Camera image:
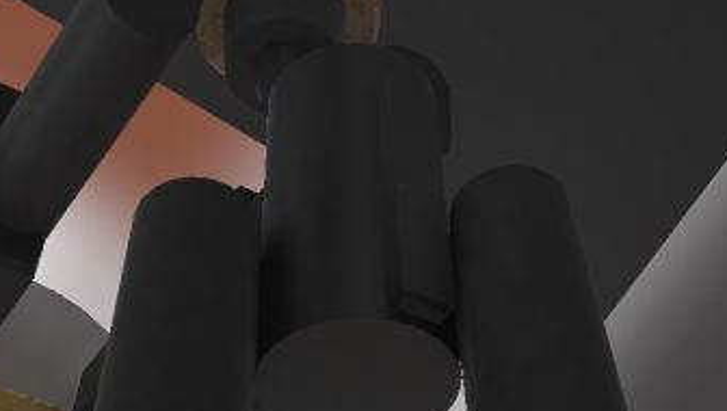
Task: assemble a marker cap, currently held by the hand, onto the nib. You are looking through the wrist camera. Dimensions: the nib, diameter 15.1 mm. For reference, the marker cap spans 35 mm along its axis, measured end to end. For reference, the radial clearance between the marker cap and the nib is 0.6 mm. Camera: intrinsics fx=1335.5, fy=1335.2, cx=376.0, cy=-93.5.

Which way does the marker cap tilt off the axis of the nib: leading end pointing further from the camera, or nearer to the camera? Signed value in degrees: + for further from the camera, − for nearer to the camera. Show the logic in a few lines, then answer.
Leading end at (351, 104)
30 mm back along its center line: (356, 333)
If it were straight, that would be at (358, 302)
The difference has a component of 32.7 px further from the camera
At about 8.24 px/mm, that's 32.7 / 8.24 = 4.0 mm
Its rear end leans asin(4.0 / 30) = 8° that way, so its leading end points nearer to the camera
=> -8

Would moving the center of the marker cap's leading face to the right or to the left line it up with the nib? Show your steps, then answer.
Leading end at (351, 104), nib at (281, 102)
Gap along the axis ≈ 1.3 mm
Pushed straight on, it lands at (351, 97)
Its miss has a component of 69.8 px to the right
Scale that way ≈ 9.07 px/mm
Offset = 69.8 / 9.07 = 7.7 mm
=> left

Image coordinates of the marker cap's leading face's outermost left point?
(268, 103)

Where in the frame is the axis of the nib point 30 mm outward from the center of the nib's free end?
(272, 299)

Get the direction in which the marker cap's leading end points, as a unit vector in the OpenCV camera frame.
[-0.03, -0.58, 0.82]

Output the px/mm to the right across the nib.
9.1
